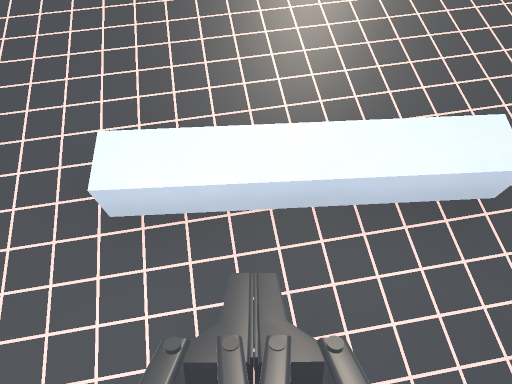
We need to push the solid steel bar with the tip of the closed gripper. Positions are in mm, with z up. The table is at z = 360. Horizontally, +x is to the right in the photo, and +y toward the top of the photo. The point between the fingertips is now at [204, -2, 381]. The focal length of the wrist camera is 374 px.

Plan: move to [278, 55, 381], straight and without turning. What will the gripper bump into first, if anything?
The solid steel bar

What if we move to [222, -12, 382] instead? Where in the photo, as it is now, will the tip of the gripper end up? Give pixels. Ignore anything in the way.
[307, 315]

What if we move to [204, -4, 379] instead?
[253, 293]
